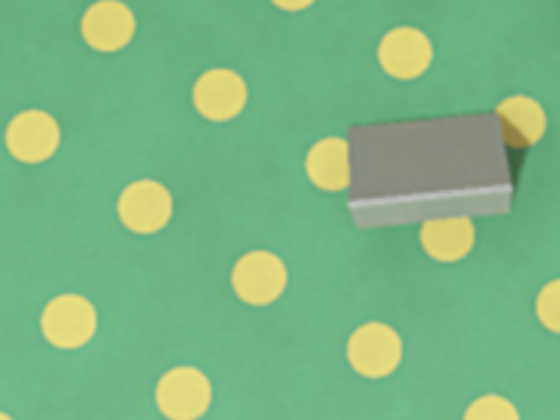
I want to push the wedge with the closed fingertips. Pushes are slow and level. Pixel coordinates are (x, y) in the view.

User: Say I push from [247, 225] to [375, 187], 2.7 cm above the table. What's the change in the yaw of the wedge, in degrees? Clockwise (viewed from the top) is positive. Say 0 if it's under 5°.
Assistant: 0
